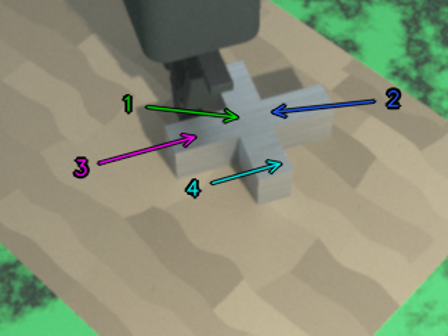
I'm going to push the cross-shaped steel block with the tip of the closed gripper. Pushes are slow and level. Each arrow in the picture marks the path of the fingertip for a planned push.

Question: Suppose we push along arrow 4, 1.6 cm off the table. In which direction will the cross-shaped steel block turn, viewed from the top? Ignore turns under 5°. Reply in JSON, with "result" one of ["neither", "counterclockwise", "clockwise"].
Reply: {"result": "counterclockwise"}
